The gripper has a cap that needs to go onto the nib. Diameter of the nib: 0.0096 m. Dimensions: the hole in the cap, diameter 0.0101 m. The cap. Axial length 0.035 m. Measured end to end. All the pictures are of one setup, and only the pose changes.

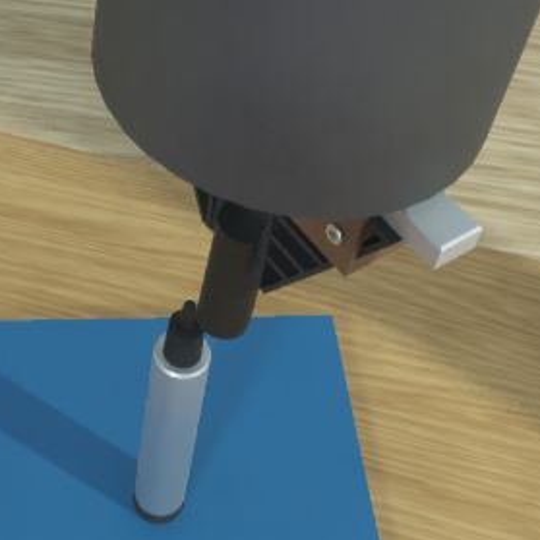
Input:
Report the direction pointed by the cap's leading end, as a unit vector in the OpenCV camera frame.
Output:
[-0.12, 0.75, 0.65]

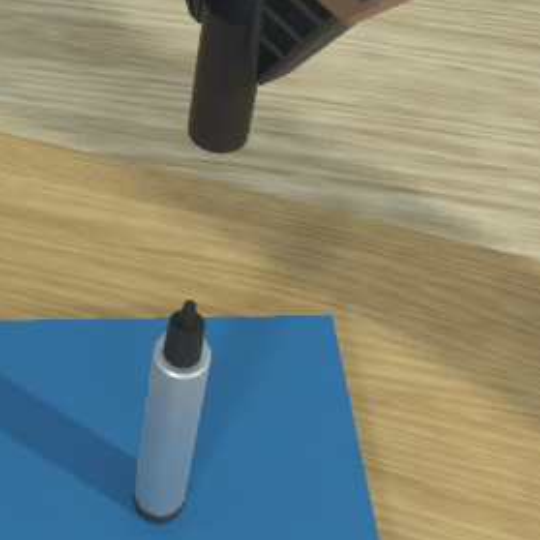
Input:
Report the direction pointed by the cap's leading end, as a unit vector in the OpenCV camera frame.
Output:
[-0.09, 0.75, 0.66]

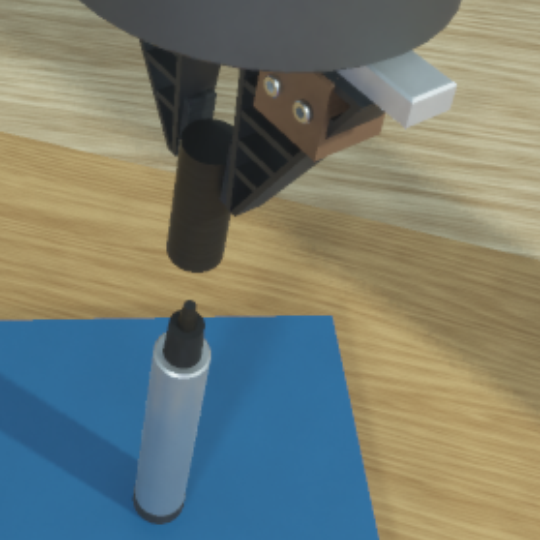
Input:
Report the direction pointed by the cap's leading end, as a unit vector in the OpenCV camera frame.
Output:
[-0.09, 0.75, 0.66]

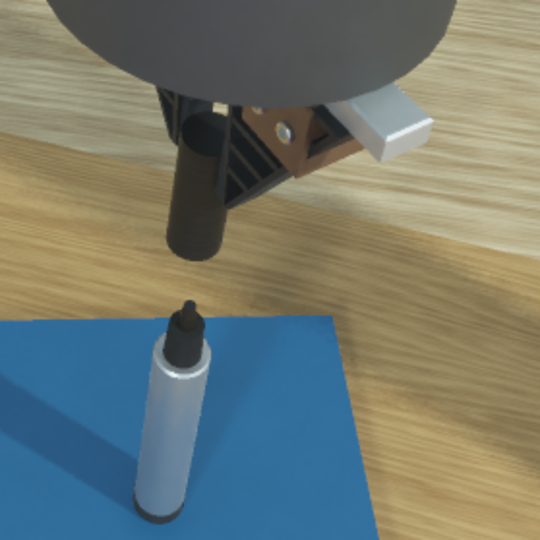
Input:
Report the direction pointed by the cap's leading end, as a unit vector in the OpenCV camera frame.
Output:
[-0.09, 0.74, 0.66]

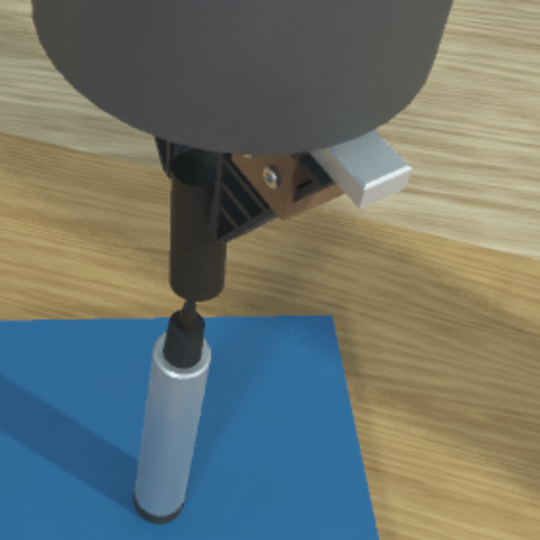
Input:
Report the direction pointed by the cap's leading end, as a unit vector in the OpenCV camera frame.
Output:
[-0.01, 0.82, 0.57]

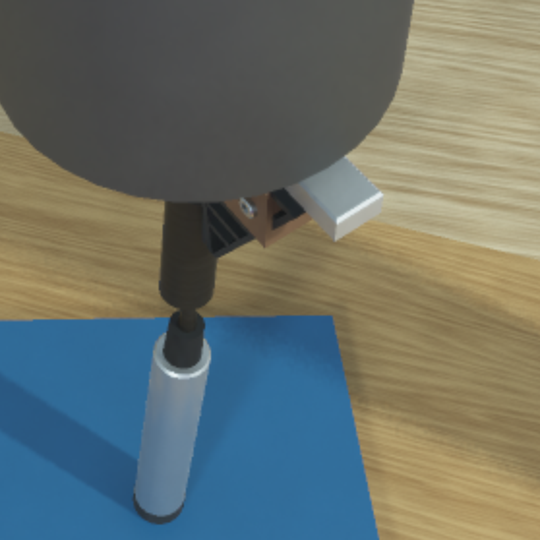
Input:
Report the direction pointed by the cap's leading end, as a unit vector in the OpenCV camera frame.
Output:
[-0.05, 0.78, 0.62]

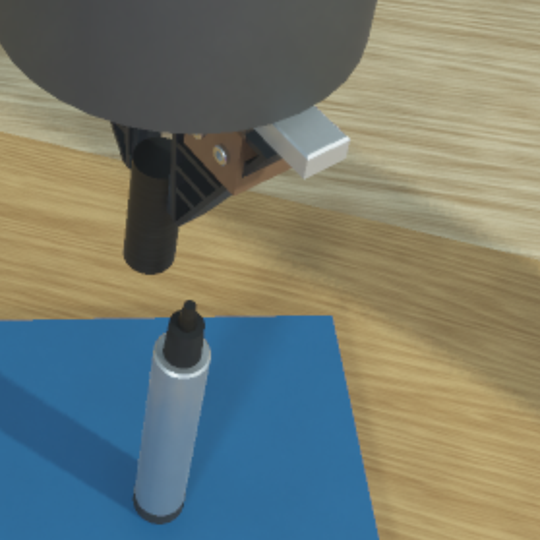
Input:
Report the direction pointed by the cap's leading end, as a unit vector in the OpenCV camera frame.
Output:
[-0.09, 0.75, 0.66]
